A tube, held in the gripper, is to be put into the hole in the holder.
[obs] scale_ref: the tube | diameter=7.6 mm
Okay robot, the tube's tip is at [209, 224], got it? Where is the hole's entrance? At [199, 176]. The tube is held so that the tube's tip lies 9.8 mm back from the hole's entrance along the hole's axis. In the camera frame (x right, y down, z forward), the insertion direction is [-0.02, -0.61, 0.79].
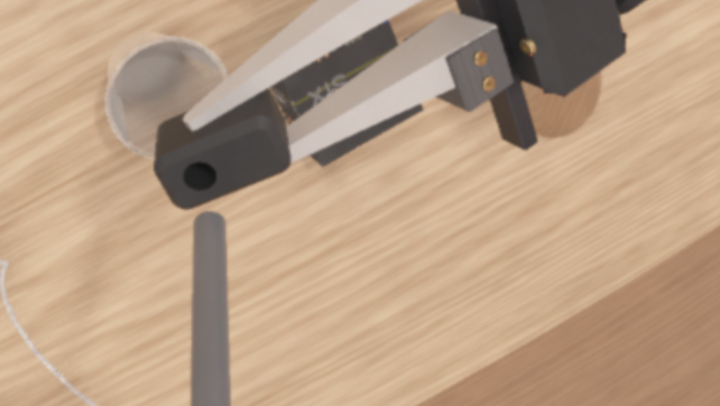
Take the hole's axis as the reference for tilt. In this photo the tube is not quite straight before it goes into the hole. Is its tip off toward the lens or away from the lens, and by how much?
Toward the lens, 4°
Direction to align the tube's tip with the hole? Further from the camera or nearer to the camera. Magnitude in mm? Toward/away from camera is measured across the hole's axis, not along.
6.8 mm nearer
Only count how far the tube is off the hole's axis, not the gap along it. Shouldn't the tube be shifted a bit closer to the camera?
Yes
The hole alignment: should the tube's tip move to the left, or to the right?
left
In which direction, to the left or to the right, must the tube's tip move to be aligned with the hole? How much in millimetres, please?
2.3 mm left
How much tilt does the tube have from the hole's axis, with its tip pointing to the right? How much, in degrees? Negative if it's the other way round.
0
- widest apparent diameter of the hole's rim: 34 px
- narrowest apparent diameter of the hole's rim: 29 px
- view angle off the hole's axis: 31 degrees
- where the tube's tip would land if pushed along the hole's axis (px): [209, 200]
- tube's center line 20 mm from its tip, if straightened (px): [210, 278]
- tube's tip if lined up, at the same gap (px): [199, 199]
